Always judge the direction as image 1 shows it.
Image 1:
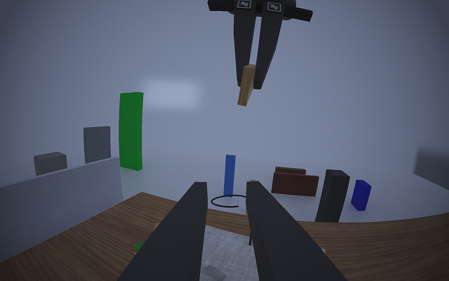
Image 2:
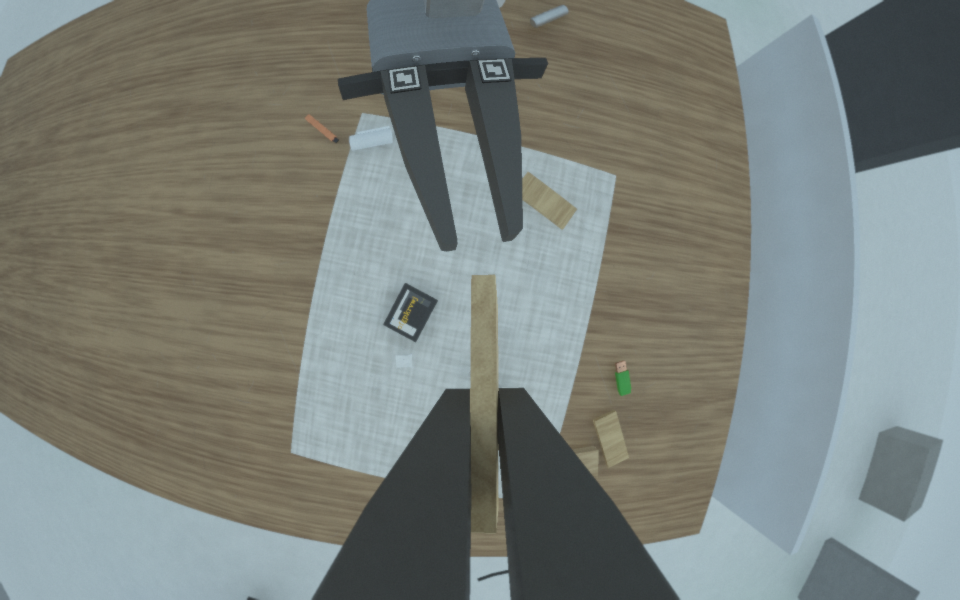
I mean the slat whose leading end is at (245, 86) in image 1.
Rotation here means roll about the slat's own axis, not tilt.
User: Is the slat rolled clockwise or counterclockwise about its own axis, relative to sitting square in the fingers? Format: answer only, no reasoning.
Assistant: clockwise
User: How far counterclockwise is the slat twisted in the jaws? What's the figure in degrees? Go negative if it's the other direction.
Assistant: -4
